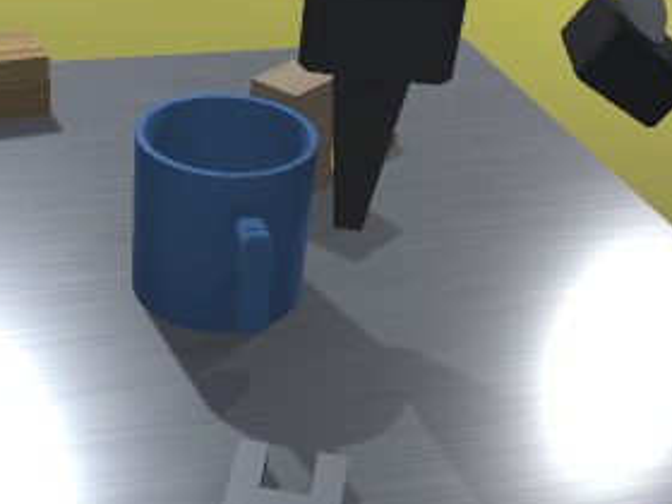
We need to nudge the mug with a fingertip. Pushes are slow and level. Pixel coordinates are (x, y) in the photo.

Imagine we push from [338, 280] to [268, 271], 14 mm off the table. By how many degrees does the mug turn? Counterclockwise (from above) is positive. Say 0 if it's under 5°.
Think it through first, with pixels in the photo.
In the photo, it goes mostly left.
The center of mass is at [223, 229]. Projected to the push's height, it's at [220, 264].
The push's line passes through the center of mass.
Pushing left, through the center of mass, slides it with almost no turn.
Answer: 0
